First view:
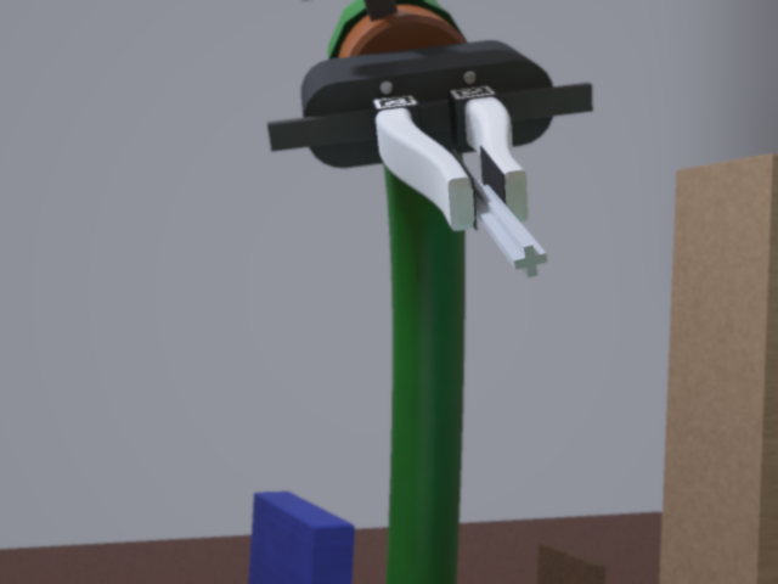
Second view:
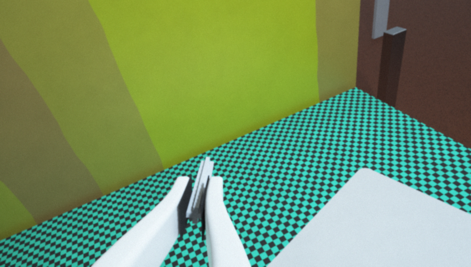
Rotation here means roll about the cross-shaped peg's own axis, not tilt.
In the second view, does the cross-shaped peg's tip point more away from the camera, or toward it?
away

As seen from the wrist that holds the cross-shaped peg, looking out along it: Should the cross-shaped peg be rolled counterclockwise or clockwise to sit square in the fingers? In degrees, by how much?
6° counterclockwise

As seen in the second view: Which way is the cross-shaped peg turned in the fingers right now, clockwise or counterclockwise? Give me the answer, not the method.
clockwise

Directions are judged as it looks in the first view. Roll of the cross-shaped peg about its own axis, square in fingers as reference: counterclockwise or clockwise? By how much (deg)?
6° counterclockwise

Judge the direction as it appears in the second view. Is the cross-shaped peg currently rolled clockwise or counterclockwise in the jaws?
clockwise
